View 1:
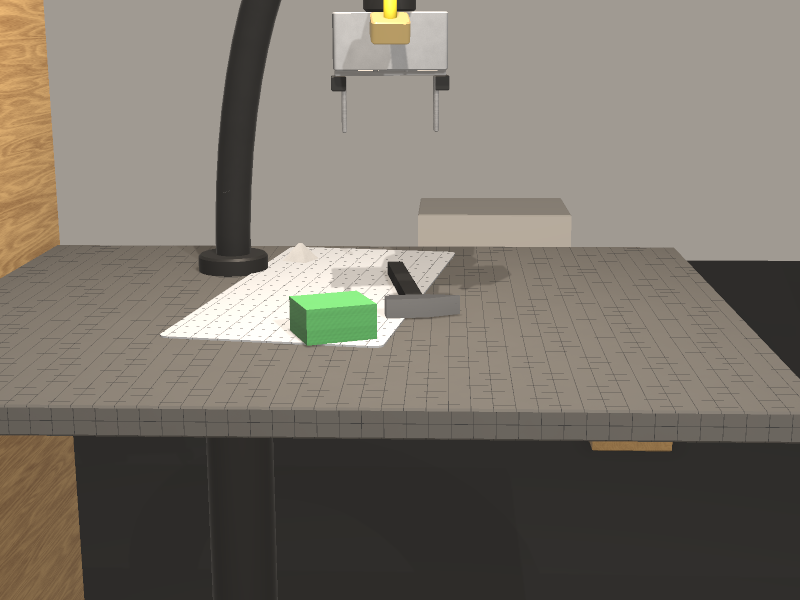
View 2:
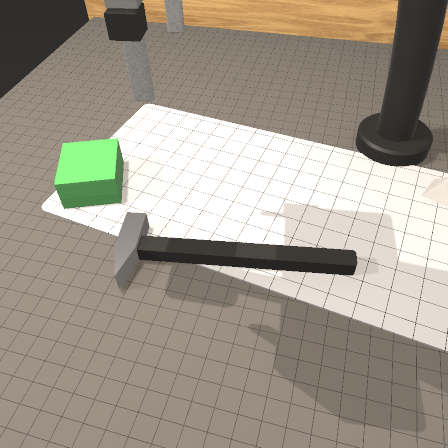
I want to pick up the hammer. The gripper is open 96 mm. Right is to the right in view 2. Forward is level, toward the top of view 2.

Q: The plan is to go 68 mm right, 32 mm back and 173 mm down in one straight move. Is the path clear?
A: Yes.
